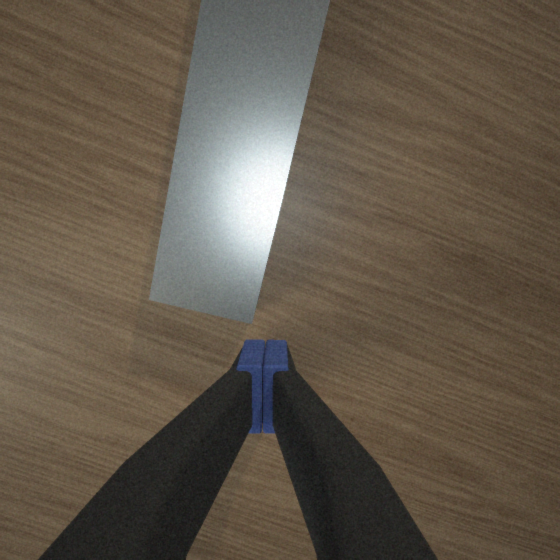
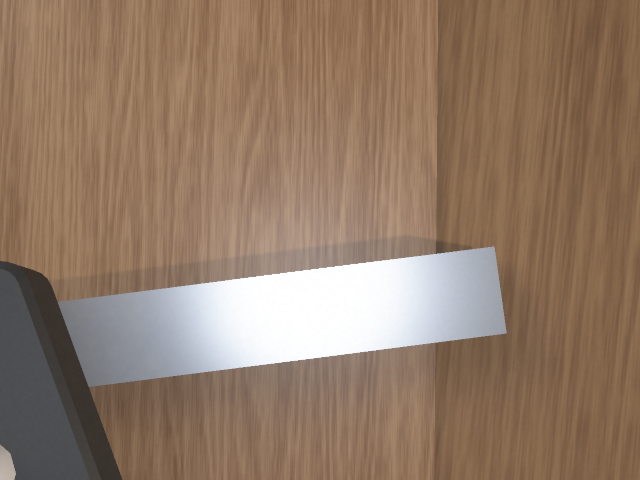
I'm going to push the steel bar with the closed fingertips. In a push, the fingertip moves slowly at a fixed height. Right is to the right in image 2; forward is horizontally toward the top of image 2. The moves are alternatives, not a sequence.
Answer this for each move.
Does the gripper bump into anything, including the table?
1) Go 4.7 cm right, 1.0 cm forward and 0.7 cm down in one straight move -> Yes.
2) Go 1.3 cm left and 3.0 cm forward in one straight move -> No.
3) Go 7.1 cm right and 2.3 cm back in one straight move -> No.
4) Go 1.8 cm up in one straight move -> No.
